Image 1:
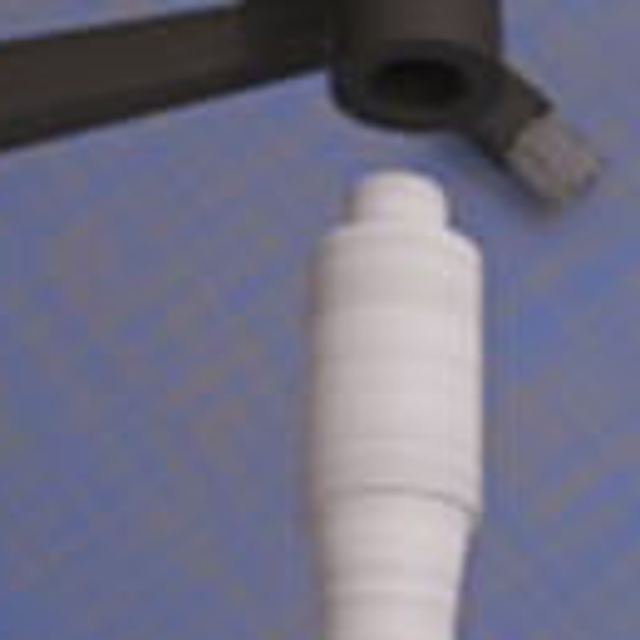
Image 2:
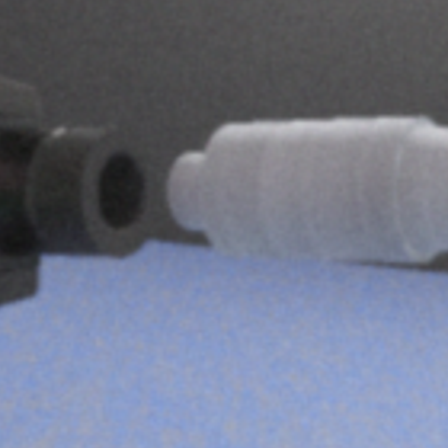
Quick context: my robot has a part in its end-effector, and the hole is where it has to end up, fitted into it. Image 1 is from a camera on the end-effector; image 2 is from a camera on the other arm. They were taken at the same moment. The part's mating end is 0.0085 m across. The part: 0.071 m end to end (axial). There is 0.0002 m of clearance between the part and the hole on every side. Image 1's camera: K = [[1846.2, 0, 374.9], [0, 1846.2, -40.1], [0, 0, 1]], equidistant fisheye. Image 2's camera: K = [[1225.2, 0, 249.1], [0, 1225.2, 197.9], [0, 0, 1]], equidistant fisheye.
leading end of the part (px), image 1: [394, 198]
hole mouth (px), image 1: [417, 88]
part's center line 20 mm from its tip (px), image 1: [388, 417]
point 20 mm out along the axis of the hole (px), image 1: [420, 293]
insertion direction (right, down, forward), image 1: [0.00, -0.80, 0.60]
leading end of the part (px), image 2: [189, 191]
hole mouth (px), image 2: [122, 192]
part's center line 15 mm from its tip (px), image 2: [305, 190]
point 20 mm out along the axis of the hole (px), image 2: [269, 192]
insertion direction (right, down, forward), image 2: [-0.86, 0.00, 0.51]
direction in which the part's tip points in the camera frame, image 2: [-0.85, 0.00, 0.53]
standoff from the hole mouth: 10.9 mm
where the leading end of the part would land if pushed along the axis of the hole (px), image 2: [111, 191]
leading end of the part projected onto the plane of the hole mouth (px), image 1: [393, 89]

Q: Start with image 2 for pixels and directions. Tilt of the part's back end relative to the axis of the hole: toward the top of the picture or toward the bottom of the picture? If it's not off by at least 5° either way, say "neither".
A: neither

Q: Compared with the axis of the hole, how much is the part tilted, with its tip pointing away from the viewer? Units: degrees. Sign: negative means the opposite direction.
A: 1

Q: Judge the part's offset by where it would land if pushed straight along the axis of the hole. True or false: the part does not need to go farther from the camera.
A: False

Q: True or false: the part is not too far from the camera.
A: True
